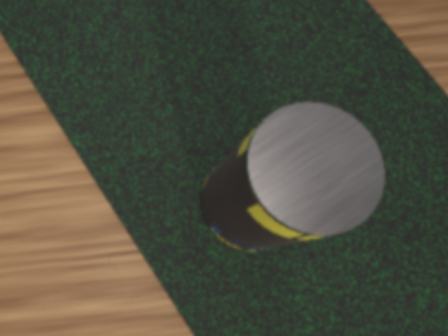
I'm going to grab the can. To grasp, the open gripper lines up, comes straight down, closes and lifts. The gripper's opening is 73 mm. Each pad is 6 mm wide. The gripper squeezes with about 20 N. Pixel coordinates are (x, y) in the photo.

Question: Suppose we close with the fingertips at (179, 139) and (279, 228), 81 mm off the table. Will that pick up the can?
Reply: No.
